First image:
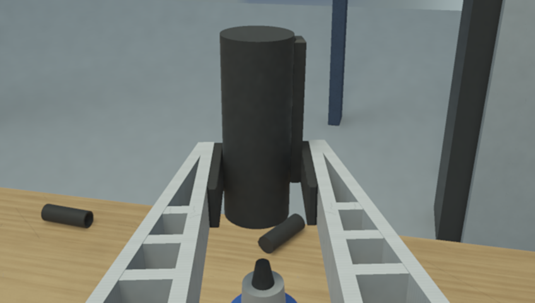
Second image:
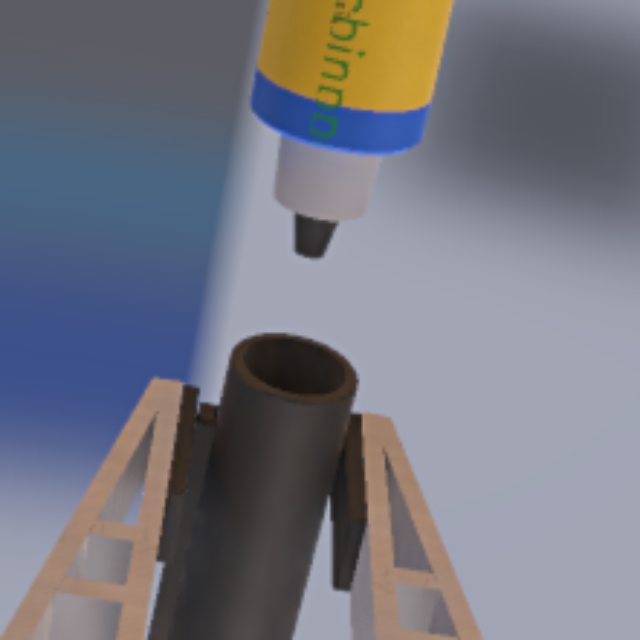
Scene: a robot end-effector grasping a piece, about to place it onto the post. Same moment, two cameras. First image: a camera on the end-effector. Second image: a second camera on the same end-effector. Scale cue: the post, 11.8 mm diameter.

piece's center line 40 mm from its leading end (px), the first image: (257, 43)
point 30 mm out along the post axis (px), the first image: (260, 153)
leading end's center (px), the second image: (295, 366)
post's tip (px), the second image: (309, 251)
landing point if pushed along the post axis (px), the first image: (258, 262)
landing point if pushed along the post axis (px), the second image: (318, 252)
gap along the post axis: 14 mm
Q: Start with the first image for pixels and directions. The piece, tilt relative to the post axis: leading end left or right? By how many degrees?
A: left, 1.5 degrees
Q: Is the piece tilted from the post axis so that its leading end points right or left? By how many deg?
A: left, 1.5 degrees
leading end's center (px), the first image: (256, 212)
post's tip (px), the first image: (262, 262)
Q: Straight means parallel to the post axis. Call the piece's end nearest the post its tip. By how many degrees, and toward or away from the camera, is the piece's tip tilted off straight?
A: 2.1 degrees, toward the camera.
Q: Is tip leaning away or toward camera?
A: toward
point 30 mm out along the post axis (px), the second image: (261, 481)
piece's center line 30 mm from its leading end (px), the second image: (243, 578)
